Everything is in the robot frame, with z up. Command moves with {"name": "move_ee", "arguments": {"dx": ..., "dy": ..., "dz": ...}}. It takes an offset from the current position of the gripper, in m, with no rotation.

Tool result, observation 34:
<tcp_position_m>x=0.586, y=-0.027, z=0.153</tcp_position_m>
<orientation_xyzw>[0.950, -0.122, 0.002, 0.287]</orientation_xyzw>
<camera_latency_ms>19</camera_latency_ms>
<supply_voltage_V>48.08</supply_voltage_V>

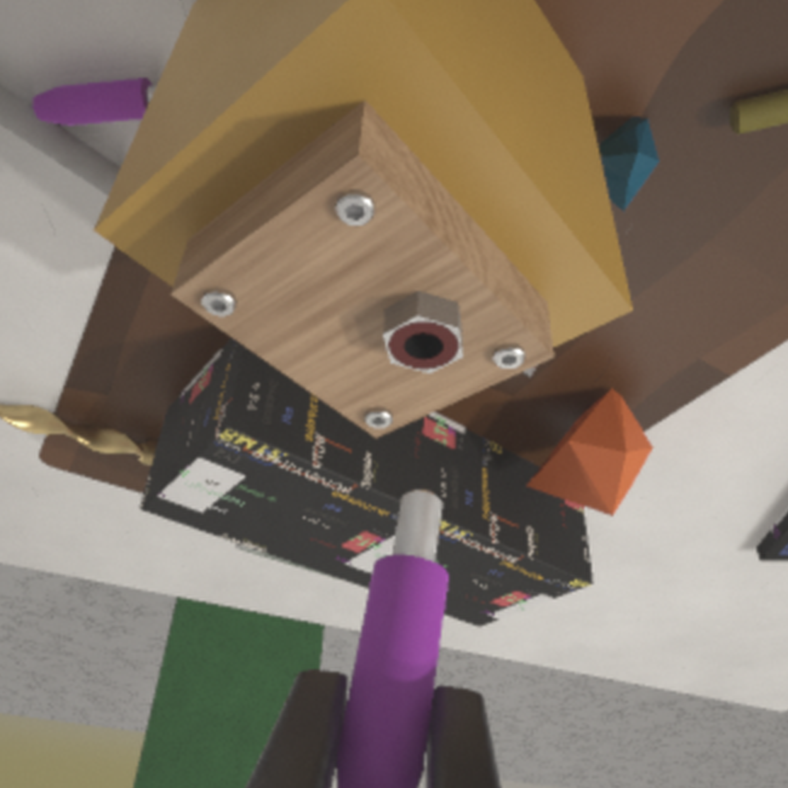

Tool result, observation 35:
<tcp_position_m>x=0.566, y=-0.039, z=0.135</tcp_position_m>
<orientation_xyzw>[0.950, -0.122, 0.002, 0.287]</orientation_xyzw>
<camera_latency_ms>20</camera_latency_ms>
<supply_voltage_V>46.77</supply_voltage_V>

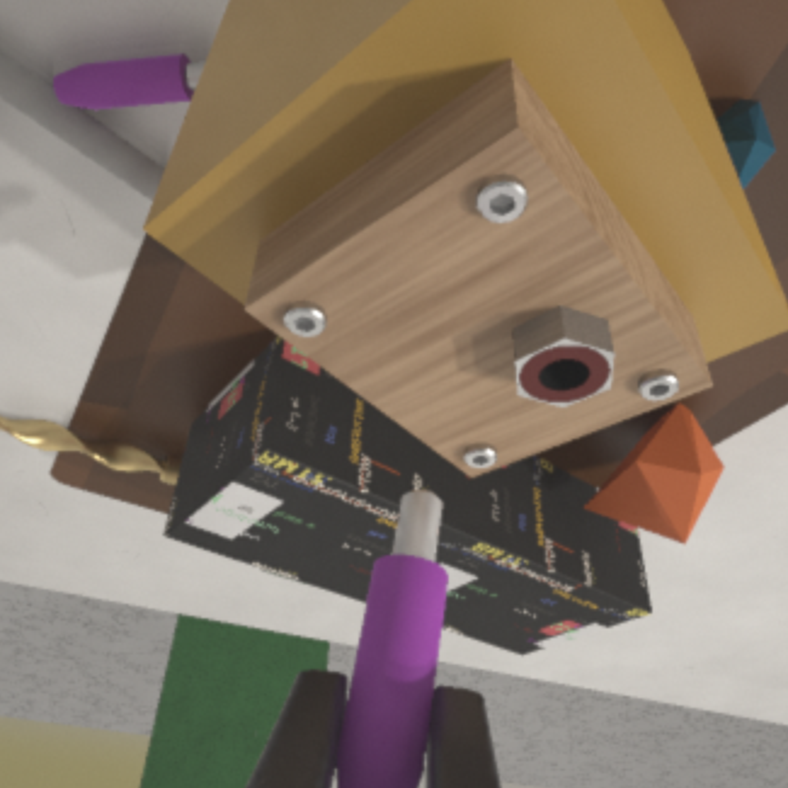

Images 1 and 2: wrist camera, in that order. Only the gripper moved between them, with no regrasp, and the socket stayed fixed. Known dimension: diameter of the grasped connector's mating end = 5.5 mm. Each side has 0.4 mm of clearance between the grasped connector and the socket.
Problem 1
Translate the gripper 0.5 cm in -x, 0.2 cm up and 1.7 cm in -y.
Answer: {"name": "move_ee", "arguments": {"dx": -0.005, "dy": -0.017, "dz": 0.002}}
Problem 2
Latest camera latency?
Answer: 20 ms
